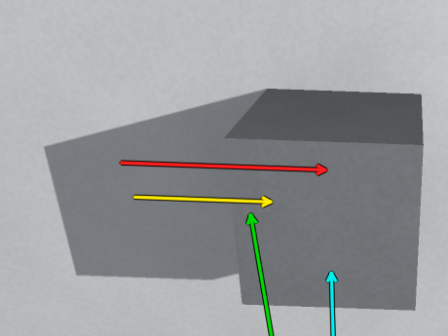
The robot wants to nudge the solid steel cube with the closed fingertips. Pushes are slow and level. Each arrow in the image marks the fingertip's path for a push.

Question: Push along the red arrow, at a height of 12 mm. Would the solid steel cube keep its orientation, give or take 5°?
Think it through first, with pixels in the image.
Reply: The push goes from [121, 162] to [325, 169].
In the image, it goes mostly right.
The center of mass is at [336, 193].
The push's line passes above the center of mass.
Pushing right, above the center of mass, turns it clockwise.
Answer: No
